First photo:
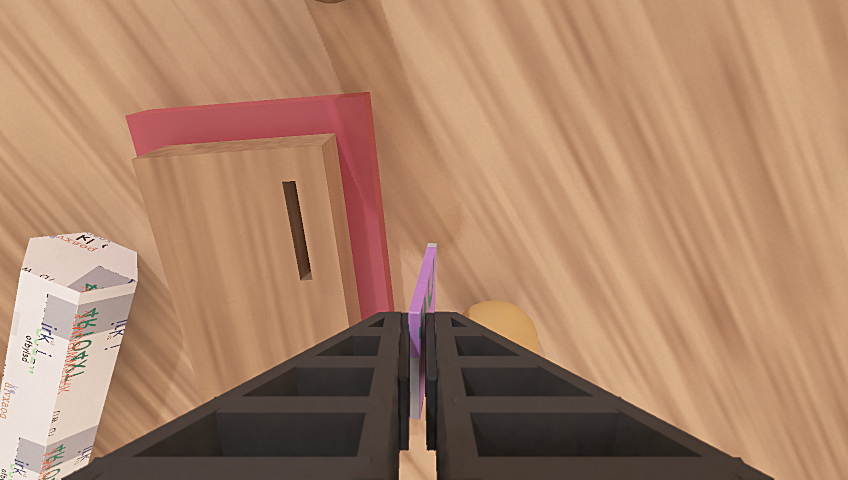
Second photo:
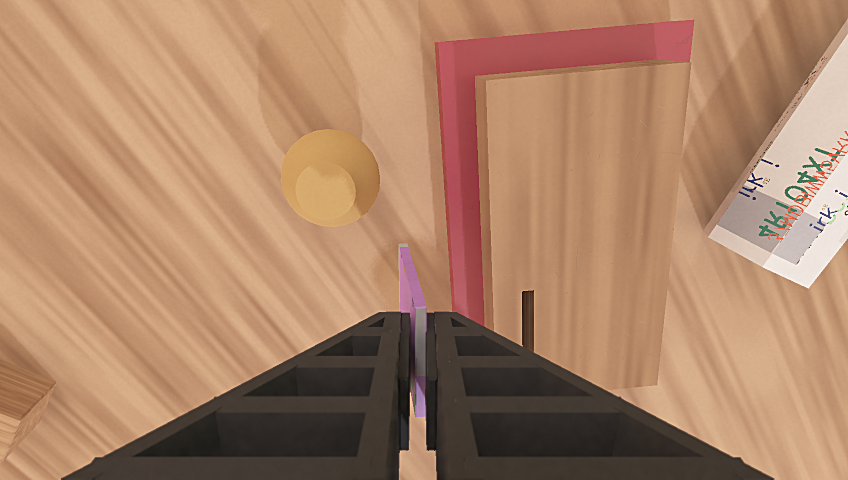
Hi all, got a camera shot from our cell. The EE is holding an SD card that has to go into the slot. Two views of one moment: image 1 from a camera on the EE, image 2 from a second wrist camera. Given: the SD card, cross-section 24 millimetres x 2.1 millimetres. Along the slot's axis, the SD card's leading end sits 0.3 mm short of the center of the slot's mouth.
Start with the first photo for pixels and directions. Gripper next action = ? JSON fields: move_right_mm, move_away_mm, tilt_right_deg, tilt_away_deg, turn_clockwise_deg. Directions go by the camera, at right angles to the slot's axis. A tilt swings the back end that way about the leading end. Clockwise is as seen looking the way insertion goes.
{"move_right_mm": -34.6, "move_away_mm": -2.3, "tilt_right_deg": 4, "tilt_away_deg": -2, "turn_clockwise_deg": -5}
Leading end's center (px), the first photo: (432, 288)
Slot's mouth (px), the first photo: (297, 232)
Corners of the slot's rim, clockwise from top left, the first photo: (281, 181), (295, 180), (312, 279), (300, 280)
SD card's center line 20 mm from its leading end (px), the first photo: (422, 333)
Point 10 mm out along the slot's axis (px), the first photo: (285, 249)
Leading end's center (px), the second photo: (403, 289)
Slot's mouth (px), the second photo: (528, 334)
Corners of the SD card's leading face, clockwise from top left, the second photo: (398, 243), (407, 243), (407, 332), (399, 332)
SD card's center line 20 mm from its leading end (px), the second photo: (413, 331)
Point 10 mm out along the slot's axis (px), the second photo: (538, 356)
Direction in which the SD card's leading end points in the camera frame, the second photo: [-0.13, -0.35, 0.93]
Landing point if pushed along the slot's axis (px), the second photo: (403, 288)
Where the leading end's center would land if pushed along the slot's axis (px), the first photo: (432, 287)
